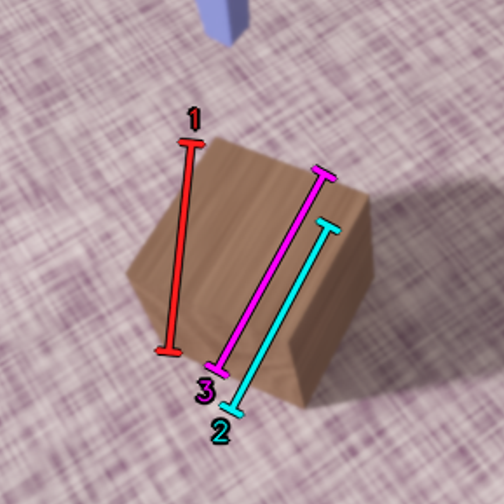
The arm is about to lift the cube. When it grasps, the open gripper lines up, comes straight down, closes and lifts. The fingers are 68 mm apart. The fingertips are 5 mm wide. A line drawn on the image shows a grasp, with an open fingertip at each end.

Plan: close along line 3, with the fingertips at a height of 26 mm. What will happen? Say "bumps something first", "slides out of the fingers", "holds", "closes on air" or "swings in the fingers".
holds
